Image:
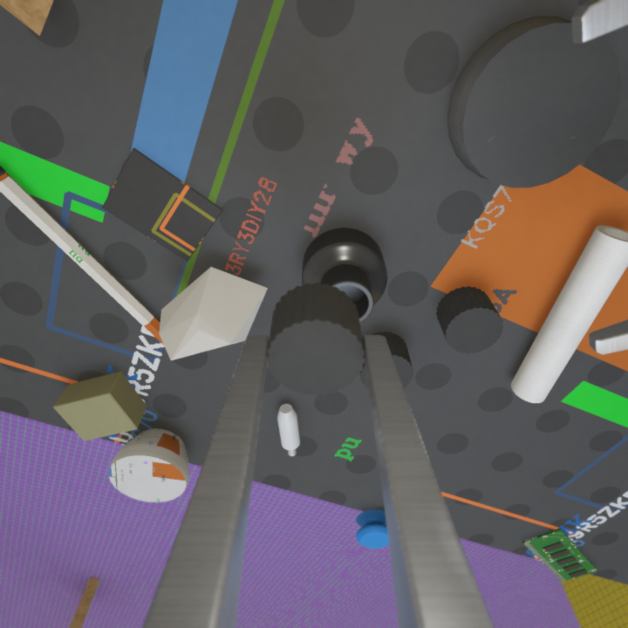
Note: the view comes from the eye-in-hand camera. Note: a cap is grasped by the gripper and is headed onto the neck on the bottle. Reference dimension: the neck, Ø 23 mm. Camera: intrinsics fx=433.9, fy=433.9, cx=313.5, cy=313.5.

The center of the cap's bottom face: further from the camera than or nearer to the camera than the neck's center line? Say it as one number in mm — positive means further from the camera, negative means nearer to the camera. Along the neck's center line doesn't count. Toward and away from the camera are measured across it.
-21.2
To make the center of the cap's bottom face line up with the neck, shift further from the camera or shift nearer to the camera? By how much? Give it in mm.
21.2 mm further
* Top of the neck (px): (347, 304)
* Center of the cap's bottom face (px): (315, 320)
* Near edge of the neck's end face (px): (346, 282)
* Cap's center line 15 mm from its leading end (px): (315, 349)
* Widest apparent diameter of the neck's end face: 51 px
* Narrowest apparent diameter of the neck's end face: 43 px
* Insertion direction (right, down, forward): [0.01, -0.56, 0.83]
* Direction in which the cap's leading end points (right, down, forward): [0.00, -0.56, 0.83]
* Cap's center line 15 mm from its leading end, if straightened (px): (315, 349)
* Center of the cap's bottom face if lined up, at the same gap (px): (353, 367)
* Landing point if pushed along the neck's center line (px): (315, 262)
